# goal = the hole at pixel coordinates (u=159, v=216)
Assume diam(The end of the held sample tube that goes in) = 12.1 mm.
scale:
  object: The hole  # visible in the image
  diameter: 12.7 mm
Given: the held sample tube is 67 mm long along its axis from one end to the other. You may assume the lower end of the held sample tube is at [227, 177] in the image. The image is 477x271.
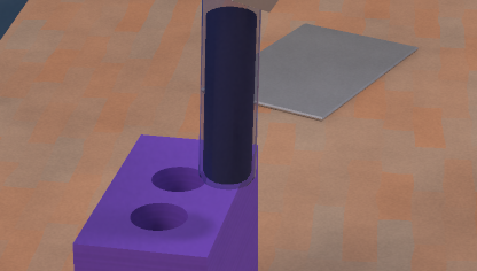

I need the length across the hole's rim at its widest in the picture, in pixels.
58

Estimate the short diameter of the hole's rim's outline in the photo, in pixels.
28

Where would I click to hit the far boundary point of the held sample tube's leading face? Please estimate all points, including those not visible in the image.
[226, 165]

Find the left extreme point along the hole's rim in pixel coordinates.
[129, 217]

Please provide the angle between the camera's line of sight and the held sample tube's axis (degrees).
61

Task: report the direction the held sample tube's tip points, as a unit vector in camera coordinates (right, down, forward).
[-0.02, 0.92, 0.38]

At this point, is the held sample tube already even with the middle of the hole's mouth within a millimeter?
no

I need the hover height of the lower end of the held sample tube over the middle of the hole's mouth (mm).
12

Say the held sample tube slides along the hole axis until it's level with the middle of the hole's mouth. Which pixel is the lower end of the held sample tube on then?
[227, 227]

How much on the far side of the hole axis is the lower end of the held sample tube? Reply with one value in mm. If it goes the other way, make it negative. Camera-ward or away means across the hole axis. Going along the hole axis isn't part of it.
-5

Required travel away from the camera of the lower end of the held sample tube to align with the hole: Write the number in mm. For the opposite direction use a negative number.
5

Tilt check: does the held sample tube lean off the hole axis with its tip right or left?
left
